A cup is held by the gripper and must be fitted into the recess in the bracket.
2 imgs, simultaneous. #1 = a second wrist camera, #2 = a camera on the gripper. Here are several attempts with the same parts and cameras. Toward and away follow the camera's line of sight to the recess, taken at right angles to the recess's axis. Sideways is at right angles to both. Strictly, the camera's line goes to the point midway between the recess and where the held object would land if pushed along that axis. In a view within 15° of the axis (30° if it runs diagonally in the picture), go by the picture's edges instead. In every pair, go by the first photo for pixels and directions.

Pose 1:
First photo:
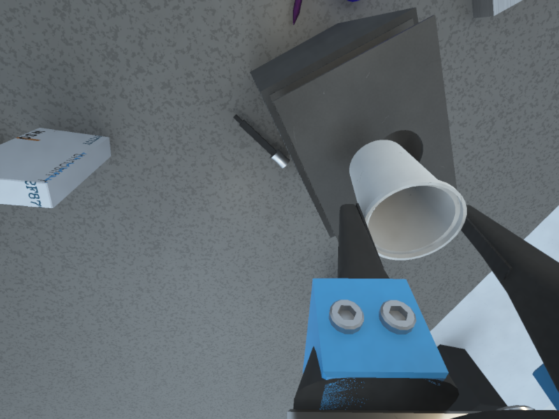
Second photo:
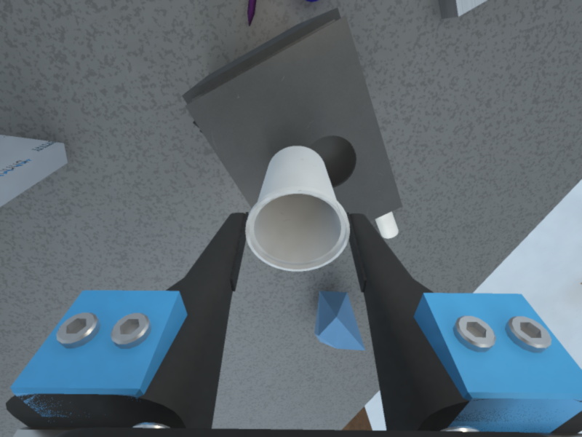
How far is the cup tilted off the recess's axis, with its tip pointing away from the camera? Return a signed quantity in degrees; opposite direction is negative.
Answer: 4
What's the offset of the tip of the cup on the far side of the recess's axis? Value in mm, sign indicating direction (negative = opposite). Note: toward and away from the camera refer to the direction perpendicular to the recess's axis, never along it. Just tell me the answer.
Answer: -17
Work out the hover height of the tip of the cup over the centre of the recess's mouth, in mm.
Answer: 17 mm

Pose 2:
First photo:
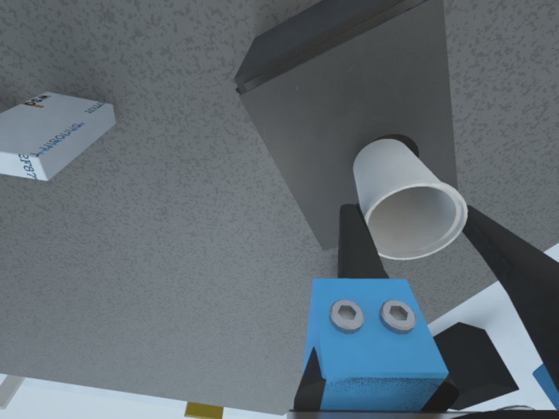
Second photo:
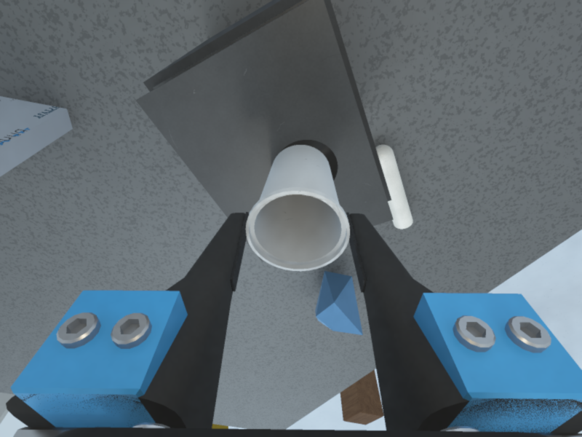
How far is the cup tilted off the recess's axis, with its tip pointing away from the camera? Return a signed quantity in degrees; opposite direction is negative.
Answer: 3
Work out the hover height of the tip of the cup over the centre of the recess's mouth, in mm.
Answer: 1 mm

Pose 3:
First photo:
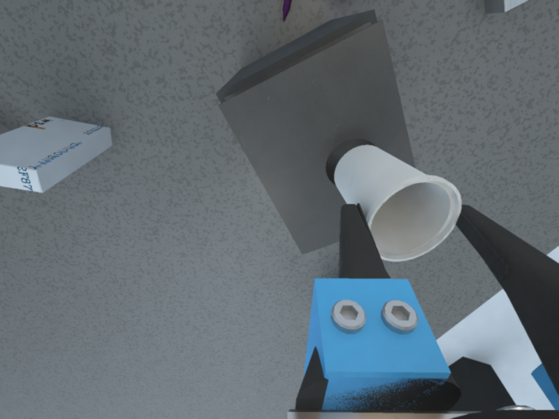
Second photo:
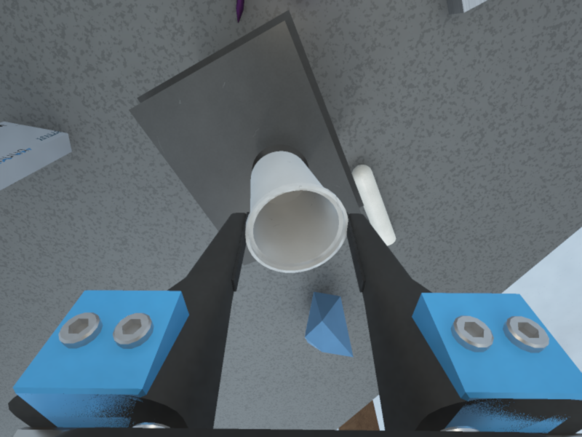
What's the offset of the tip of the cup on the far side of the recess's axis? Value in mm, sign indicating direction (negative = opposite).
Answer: -2
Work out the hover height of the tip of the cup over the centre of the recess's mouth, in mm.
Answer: 13 mm

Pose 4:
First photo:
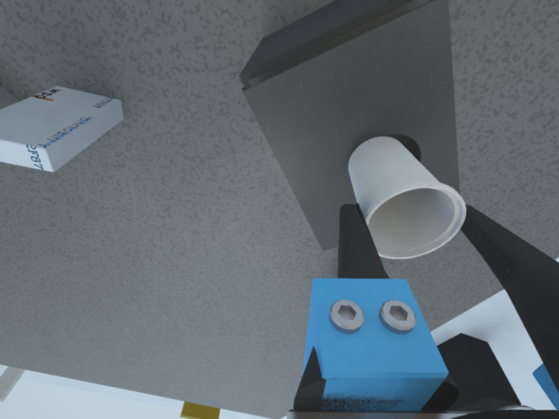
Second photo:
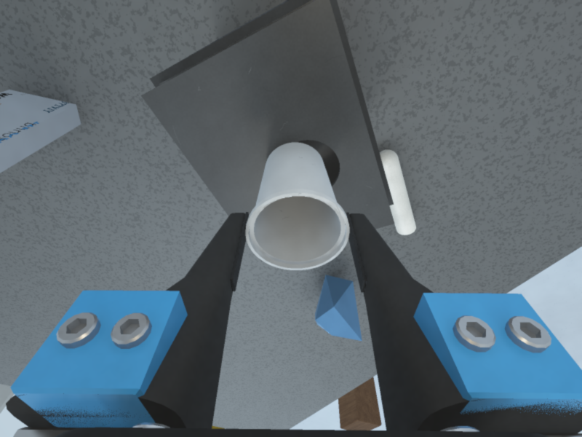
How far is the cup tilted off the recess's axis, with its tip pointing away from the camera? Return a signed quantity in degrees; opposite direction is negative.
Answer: -2
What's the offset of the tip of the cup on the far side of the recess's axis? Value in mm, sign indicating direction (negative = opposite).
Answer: -4
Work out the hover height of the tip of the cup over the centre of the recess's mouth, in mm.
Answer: 1 mm
